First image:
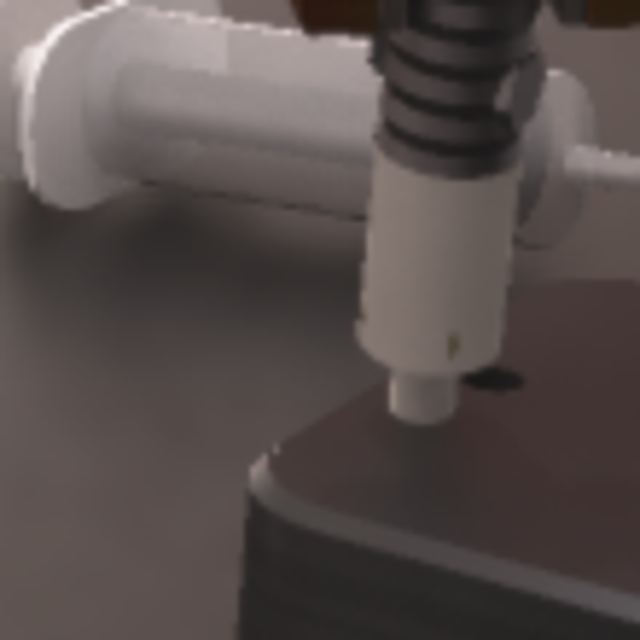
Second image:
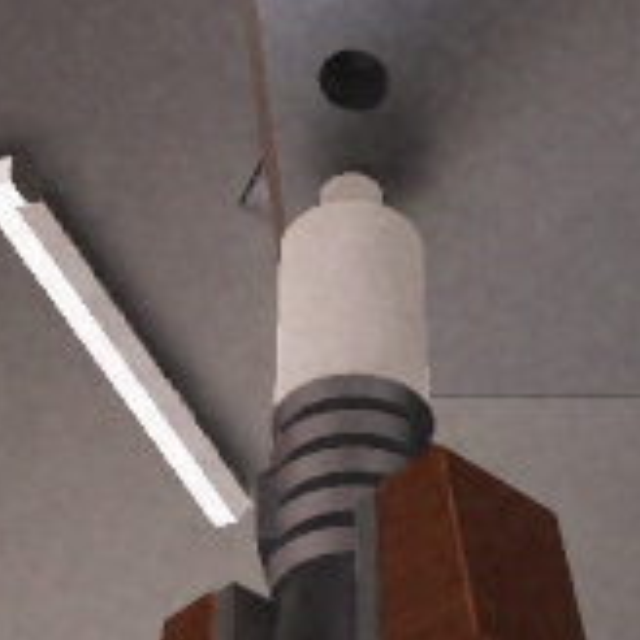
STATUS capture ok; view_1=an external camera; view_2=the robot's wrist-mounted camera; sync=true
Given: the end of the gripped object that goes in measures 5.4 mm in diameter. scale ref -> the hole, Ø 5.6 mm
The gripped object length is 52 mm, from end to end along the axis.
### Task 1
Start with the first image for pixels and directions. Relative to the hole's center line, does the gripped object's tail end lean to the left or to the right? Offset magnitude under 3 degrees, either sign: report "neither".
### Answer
neither
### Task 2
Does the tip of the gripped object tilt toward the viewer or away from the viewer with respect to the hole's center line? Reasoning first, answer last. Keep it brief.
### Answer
If it were straight, the gripped object would be seen about 68° from end-on
It's seen about 58° from end-on
Its tail end leans 68 - 58 = 10° toward the viewer, so its tip points away from the viewer
So: Away
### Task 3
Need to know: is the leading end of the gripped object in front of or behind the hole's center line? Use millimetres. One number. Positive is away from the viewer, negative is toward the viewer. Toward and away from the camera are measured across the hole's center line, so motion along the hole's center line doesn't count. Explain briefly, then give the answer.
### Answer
The first image: tip at (421, 407), hole at (491, 378)
The second image: tip at (351, 196), hole at (353, 80)
Let g be the gap along the axis, d the offset away from the first image's camera, and s the offset to the right in the first image
s ≈ -5.5 mm
In the first image it looks -2.9 mm out along the axis: 0.93 g + 0.36 d = -2.9
In the second image it looks 9.4 mm out along the axis: 0.52 g - 0.67 d - 0.53 s = 9.4
Solving: g = 0.5 mm, d = -9.3 mm
So: -9.3
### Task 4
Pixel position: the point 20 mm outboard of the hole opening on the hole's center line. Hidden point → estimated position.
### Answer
(514, 151)
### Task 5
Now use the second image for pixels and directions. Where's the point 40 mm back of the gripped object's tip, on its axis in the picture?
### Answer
(354, 599)
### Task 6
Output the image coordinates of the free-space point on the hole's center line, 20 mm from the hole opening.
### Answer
(327, 228)
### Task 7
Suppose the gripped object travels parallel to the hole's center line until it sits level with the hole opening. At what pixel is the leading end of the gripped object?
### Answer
(352, 192)
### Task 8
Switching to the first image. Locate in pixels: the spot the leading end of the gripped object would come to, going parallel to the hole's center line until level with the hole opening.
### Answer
(421, 413)
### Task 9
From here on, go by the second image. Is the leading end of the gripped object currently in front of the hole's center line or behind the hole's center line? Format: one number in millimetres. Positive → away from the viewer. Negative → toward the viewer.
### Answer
+10.7
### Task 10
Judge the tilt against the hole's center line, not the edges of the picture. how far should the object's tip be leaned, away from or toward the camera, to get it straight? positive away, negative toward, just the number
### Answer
+7°
